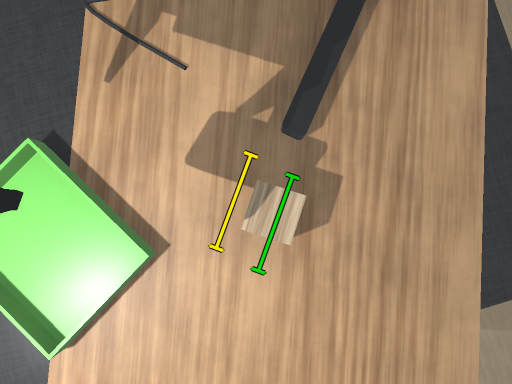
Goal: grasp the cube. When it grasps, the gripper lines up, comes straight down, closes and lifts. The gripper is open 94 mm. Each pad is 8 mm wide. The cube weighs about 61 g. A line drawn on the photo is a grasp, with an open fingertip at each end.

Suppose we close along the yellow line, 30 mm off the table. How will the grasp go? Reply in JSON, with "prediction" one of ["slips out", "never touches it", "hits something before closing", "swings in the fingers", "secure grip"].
{"prediction": "never touches it"}
